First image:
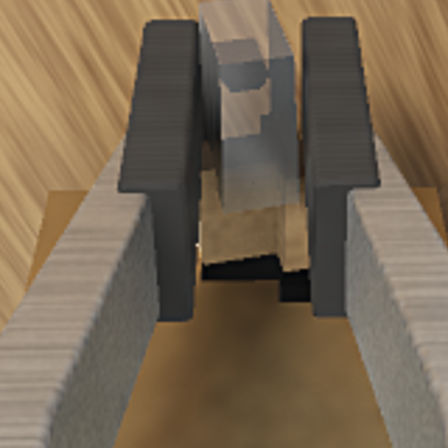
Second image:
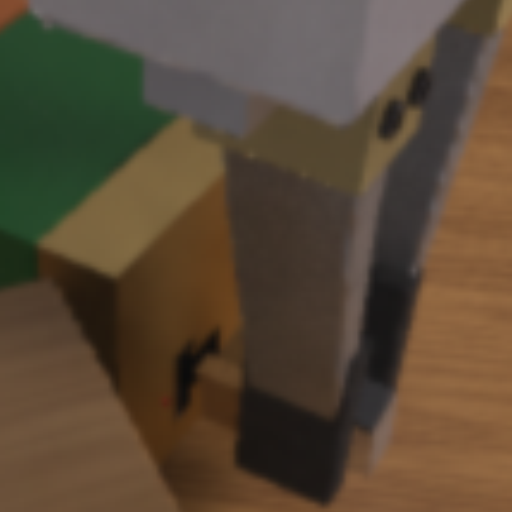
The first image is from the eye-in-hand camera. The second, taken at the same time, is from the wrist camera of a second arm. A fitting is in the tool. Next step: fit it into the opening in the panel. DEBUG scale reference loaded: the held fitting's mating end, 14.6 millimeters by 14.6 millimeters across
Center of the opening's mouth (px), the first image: [262, 258]
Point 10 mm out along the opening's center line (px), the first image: [261, 201]

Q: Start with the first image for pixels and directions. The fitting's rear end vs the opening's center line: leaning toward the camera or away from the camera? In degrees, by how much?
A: Away, 1°
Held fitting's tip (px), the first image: [250, 241]
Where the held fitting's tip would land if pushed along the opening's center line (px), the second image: [201, 358]
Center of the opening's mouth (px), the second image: [197, 365]
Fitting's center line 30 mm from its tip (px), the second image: [363, 427]
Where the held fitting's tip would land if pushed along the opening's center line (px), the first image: [251, 261]

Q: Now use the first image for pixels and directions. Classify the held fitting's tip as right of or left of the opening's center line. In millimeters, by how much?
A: Left, 1.5 mm

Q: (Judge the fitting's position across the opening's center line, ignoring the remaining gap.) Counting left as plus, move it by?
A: -1.5 mm
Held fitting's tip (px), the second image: [217, 365]
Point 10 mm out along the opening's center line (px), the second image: [244, 385]

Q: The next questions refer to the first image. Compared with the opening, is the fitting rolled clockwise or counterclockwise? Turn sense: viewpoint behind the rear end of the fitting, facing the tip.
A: Counterclockwise

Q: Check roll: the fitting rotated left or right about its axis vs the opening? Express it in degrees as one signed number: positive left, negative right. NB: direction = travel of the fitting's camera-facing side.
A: -12

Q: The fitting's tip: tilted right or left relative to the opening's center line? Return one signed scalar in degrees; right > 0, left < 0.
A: +1

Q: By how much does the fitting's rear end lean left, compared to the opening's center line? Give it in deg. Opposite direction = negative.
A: +1
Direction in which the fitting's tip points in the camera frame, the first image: [0.01, 0.89, 0.46]
